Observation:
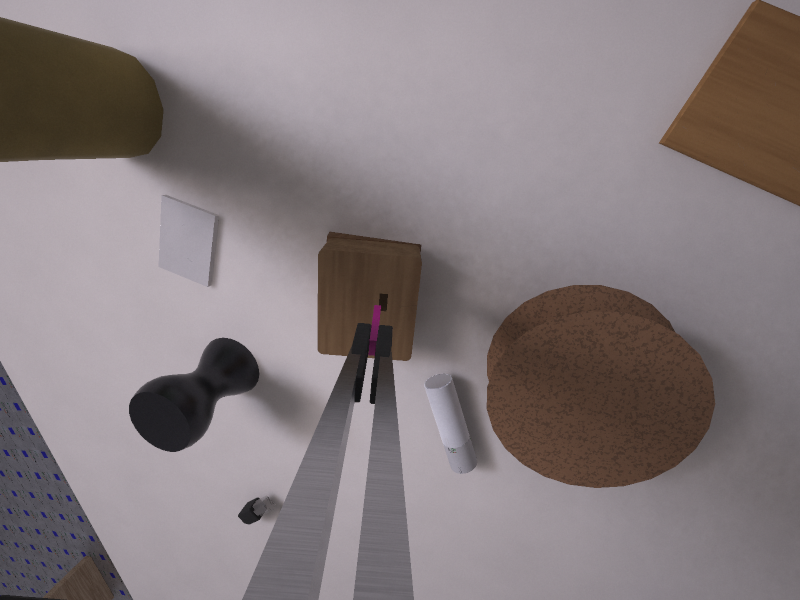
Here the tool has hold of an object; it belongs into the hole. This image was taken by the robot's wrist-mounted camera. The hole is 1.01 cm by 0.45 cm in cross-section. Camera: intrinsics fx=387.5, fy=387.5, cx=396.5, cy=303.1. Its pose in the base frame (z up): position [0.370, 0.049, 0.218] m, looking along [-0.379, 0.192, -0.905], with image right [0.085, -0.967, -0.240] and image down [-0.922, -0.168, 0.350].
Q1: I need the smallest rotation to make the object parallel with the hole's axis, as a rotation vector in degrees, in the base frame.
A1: [0, 13, 3]

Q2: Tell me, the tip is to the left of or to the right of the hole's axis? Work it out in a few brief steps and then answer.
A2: Tip at x=377, y=312, hole at x=383, y=302
Gap along the axis ≈ 17.7 mm
Pushed straight in, it lands at x=379, y=299
Its miss has a component of 4.4 px to the left
Scale that way ≈ 1.86 px/mm
Offset = 4.4 / 1.86 = 2.4 mm
Answer: Left

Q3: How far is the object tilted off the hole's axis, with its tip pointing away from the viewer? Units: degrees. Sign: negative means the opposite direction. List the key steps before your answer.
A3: If it were straight, the object would be seen about 24° from end-on
It's seen about 37° from end-on
Its back end leans 37 - 24 = 13° away from the viewer, so its tip points toward the viewer
Answer: -13

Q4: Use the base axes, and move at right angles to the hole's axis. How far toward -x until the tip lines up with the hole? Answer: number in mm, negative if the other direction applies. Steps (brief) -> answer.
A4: Move to the right ≈ 2.4 mm, along [-0.06, -0.97, -0.23]
Move away from the viewer ≈ 1.5 mm, along [-1.00, 0.06, 0.01]
x: 2.4 × -0.06 + 1.5 × -1.0 = -1.6 mm
Answer: 1.6

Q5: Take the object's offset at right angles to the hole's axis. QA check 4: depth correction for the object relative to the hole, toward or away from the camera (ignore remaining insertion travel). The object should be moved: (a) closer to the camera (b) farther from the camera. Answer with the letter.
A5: b

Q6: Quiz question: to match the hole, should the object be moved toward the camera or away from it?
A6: Away from it

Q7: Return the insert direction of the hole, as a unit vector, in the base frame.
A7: [0.00, 0.23, -0.97]

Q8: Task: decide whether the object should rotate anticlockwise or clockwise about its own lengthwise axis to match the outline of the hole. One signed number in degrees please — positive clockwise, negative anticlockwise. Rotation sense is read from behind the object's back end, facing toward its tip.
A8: -1

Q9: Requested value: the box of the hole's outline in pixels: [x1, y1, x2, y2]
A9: [378, 293, 388, 311]

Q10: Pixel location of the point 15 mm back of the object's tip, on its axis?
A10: x=374, y=331

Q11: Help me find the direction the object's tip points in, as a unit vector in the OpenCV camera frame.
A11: [0.03, -0.58, 0.81]

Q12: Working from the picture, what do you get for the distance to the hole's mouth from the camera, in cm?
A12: 20.9 cm

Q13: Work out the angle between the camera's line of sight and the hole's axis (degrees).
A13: 22

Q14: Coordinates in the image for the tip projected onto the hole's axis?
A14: x=381, y=315

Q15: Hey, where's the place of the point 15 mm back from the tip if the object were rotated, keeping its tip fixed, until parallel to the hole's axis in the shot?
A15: x=375, y=325
